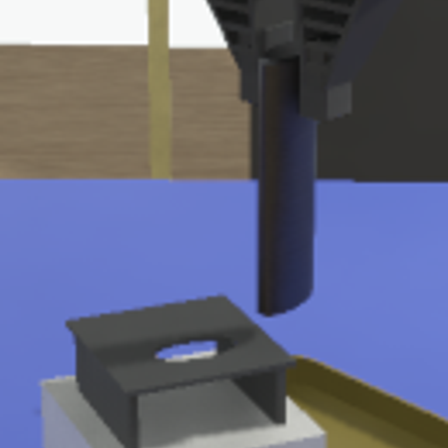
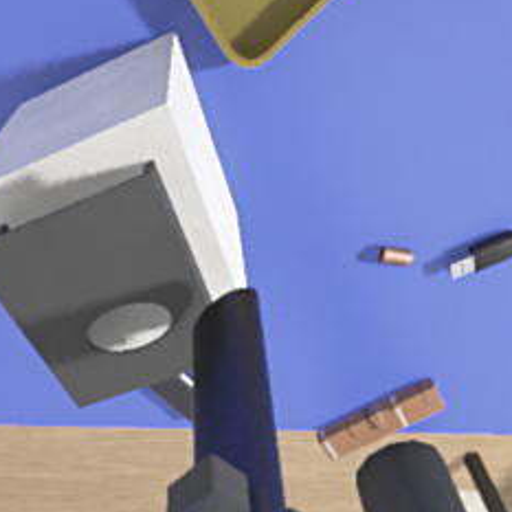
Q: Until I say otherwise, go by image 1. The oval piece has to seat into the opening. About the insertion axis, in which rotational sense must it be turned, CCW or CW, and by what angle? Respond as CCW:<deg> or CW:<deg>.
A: CW:25.3
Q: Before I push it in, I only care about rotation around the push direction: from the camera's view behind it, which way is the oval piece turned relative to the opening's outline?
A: Counterclockwise
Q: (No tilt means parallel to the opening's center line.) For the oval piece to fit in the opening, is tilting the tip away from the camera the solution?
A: No
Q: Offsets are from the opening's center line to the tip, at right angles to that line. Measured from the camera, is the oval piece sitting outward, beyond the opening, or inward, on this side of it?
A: Outward
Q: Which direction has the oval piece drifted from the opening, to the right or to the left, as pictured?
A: It has drifted to the right.
